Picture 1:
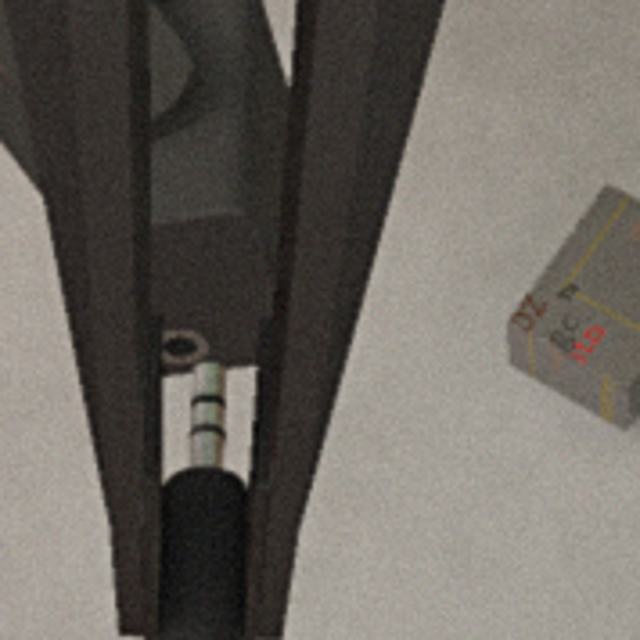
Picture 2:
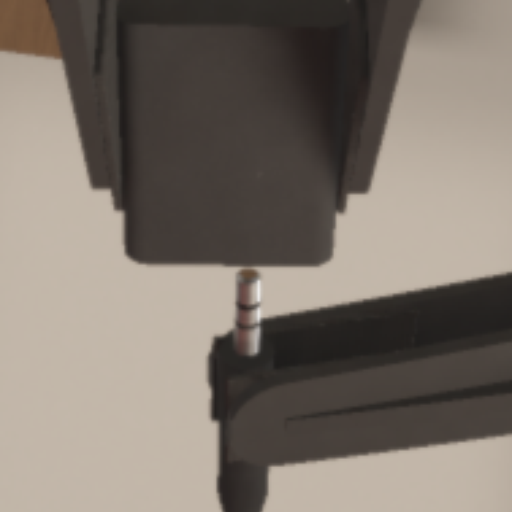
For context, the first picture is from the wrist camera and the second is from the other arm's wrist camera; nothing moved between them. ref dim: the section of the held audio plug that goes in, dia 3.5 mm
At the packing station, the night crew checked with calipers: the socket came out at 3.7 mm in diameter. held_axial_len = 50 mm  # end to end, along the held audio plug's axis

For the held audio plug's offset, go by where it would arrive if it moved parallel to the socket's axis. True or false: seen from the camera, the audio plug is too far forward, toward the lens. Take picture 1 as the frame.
True
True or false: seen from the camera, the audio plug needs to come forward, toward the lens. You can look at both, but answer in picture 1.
False
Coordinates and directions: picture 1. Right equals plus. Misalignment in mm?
3.1 mm
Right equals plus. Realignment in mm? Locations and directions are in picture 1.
-3.1 mm
